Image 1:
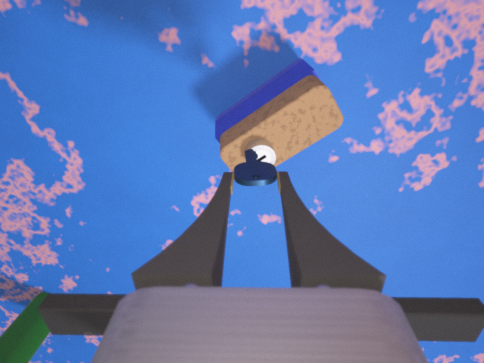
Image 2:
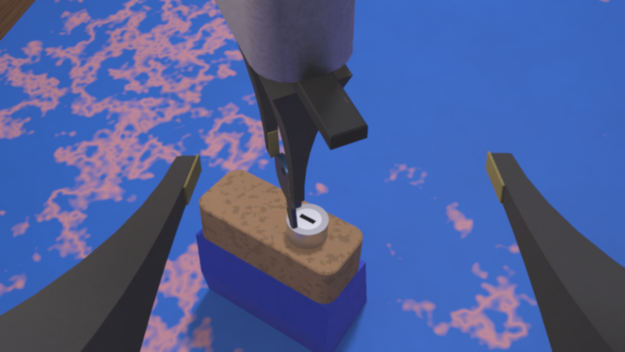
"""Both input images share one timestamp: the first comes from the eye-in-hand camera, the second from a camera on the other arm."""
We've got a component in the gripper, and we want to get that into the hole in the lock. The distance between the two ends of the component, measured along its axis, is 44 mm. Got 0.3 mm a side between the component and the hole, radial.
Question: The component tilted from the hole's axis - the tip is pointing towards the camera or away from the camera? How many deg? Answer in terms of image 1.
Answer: 6 deg away
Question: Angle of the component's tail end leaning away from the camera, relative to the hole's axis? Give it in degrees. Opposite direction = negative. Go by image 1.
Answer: -6
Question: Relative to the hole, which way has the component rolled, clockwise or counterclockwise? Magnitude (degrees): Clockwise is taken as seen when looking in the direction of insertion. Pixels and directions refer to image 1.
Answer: 33 deg clockwise
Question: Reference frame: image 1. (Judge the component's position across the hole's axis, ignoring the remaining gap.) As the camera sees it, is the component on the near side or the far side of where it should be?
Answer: the near side
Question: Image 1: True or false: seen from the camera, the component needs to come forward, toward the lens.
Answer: False
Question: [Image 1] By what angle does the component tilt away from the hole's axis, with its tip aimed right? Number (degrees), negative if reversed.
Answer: 0
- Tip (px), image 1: (250, 150)
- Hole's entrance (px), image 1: (260, 159)
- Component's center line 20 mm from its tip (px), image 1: (253, 163)
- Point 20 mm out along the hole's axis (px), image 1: (264, 174)
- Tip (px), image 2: (293, 225)
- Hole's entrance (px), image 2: (307, 218)
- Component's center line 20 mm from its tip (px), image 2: (289, 199)
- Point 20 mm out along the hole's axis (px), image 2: (308, 191)
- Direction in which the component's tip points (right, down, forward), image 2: [0.05, 0.68, 0.73]
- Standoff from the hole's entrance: 7 mm
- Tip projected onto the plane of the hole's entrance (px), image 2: (292, 235)
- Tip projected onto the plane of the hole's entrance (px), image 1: (249, 145)
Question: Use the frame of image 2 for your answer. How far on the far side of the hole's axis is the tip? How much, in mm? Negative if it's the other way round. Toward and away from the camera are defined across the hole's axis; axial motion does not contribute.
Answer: -11
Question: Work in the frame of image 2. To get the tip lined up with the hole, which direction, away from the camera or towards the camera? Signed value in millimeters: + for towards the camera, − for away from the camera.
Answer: -11
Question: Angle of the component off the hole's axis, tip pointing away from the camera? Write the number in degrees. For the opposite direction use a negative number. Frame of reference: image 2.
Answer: 3
